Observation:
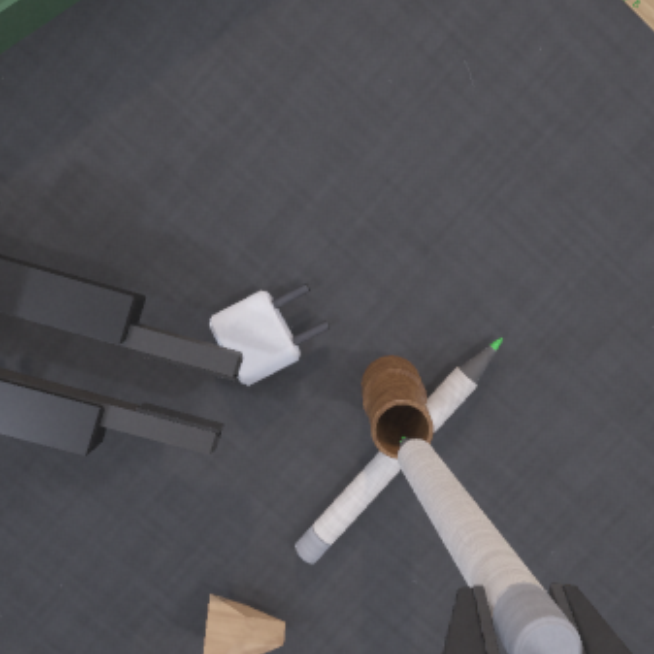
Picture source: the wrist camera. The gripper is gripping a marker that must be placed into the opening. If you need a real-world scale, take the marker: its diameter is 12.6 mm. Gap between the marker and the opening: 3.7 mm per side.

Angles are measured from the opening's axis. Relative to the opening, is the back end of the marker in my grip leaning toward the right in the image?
Yes
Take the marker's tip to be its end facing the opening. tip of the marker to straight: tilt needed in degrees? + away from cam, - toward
-2.8°
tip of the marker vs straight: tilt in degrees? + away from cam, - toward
+2.8°
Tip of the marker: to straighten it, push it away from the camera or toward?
Toward
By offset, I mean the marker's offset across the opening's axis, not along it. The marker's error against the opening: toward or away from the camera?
Away
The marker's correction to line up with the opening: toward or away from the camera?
Toward
